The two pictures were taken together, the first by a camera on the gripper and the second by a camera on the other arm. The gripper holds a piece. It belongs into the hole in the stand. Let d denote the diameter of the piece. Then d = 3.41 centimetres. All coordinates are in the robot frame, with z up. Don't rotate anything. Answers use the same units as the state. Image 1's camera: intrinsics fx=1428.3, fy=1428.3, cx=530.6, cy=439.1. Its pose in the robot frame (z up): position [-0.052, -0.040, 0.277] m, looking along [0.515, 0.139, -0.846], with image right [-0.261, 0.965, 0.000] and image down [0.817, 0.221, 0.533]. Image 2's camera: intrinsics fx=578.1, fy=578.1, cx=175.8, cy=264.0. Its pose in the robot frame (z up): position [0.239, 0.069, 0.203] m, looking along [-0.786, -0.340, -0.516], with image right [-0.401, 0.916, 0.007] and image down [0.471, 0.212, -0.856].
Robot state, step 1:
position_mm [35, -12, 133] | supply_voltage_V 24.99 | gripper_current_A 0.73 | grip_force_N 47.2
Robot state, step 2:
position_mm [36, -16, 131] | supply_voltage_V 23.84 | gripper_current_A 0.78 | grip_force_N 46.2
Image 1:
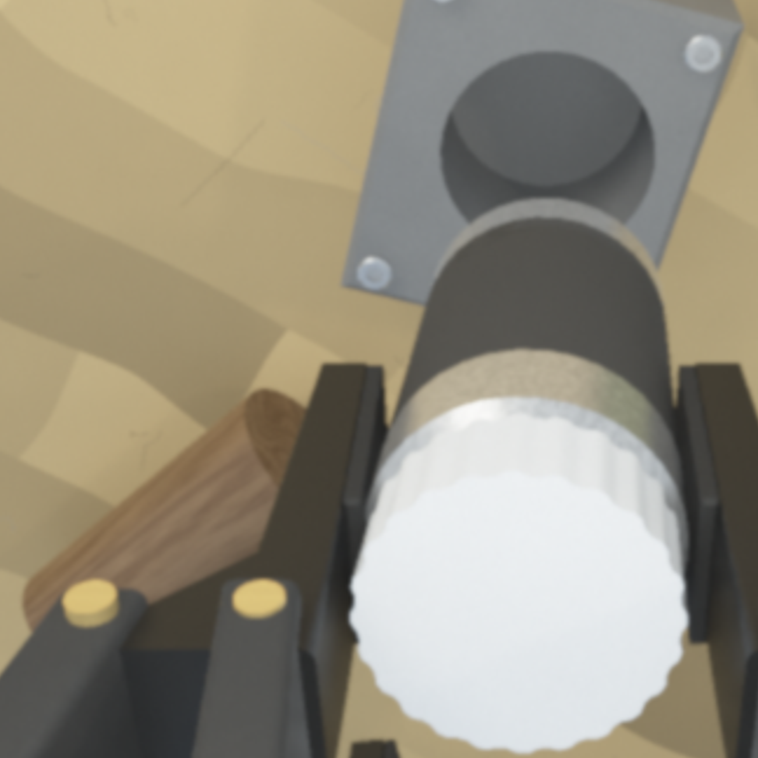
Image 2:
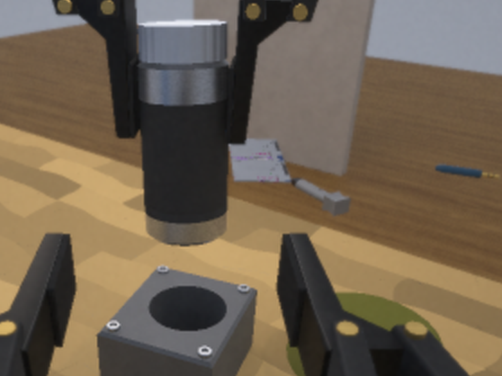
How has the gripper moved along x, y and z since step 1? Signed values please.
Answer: [1, -4, -2]

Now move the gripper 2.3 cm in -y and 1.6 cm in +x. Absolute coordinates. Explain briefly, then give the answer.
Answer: Now at [36, -16, 131]
Move by [16, -23, 0]
x: 36 + 16 = 52
y: -16 - 23 = -39
z: 131 + 0 = 131
Final answer: [52, -39, 131]
